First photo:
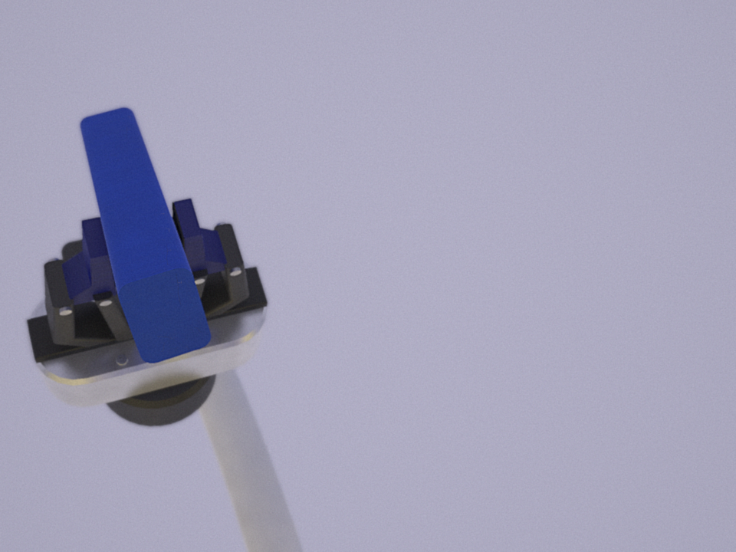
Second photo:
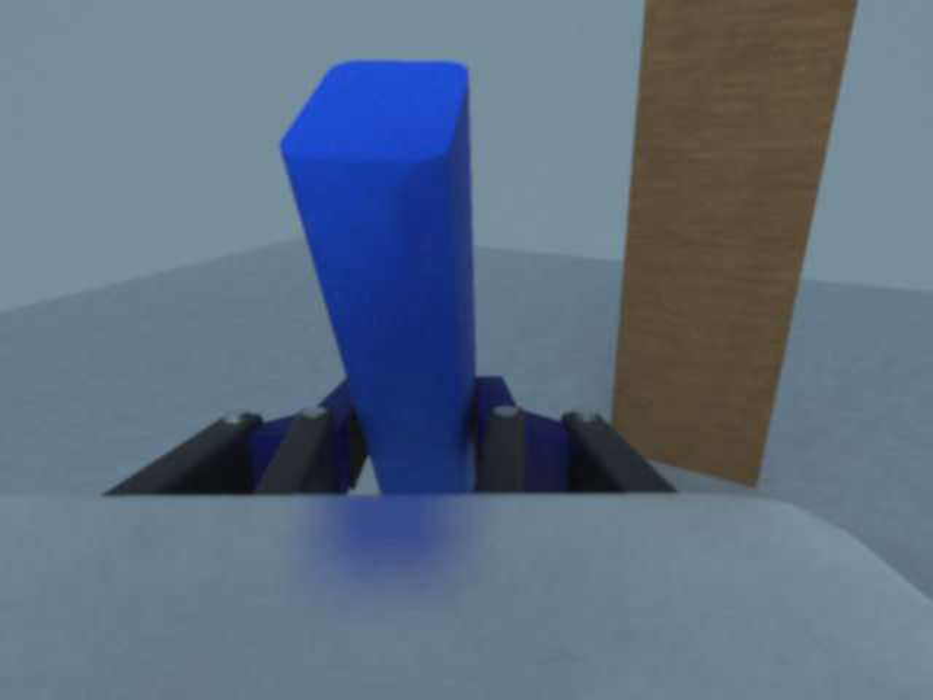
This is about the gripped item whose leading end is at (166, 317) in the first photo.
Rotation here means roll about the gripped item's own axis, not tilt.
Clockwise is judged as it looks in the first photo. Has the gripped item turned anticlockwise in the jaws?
Yes

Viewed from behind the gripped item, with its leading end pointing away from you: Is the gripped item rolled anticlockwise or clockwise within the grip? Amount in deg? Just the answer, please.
6° clockwise

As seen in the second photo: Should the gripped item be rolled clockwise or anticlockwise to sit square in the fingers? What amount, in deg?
6° anticlockwise

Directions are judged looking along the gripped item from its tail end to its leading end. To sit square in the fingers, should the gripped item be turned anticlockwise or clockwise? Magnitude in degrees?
6° anticlockwise
